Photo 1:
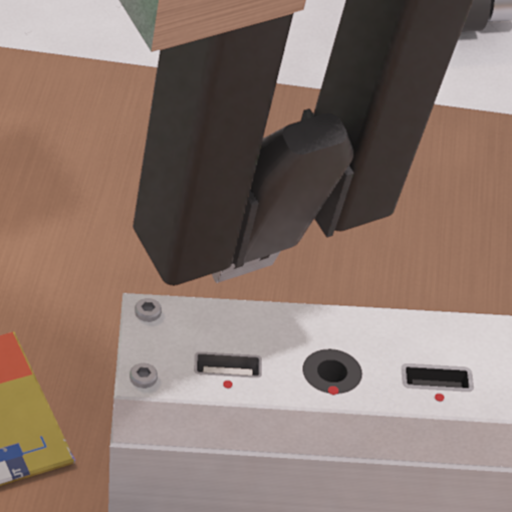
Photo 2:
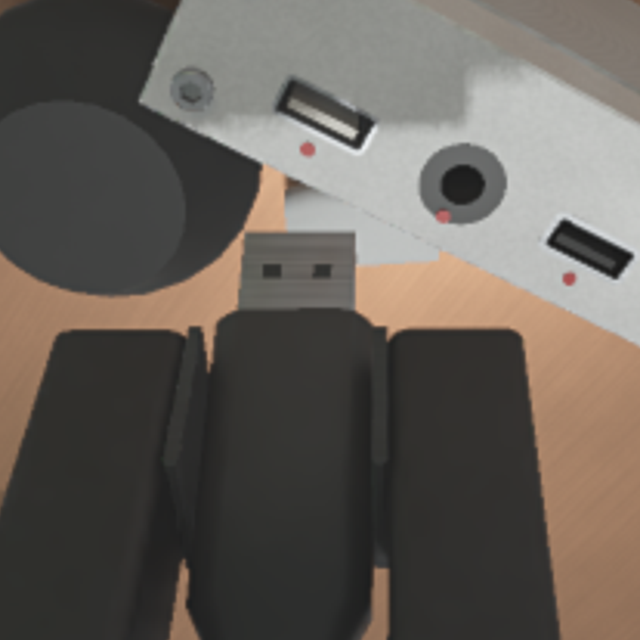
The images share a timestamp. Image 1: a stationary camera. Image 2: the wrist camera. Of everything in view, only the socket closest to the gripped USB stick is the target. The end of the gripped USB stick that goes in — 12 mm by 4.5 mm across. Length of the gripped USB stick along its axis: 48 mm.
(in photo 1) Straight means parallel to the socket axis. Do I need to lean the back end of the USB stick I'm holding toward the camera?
No.
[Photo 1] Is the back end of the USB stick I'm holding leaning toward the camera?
Yes.
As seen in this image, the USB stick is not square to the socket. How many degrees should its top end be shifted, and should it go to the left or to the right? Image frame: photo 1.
11.3 degrees, to the left
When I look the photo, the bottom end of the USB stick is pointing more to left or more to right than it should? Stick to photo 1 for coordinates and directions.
left
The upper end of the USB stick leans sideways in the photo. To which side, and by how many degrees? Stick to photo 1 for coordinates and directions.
Right, 11.3°
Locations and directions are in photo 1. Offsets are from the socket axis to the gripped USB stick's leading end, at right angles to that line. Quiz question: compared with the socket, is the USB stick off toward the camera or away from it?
Toward it
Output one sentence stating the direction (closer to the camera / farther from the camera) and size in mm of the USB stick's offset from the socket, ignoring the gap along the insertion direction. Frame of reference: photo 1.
The USB stick is 2.3 mm closer to the camera.
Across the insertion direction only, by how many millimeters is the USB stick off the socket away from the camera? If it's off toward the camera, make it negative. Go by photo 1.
-2.3 mm
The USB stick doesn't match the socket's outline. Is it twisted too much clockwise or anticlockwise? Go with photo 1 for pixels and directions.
anticlockwise
